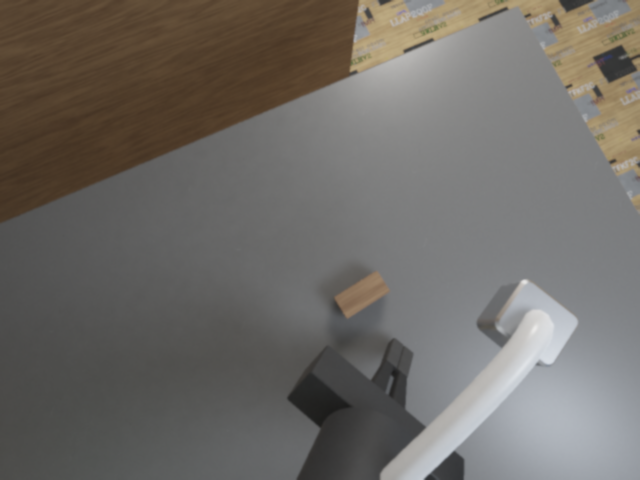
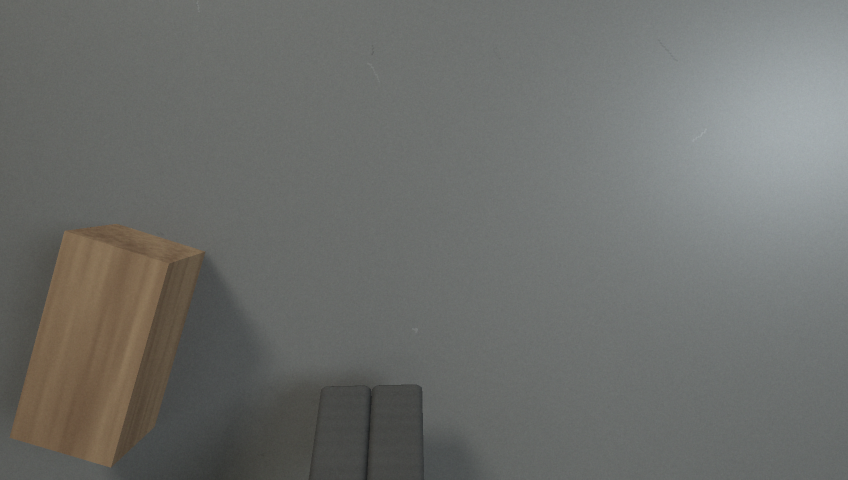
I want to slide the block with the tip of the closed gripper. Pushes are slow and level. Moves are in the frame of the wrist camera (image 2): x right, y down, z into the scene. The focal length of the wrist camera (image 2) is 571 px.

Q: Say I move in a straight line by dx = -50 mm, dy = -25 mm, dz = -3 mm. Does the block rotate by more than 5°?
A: Yes.
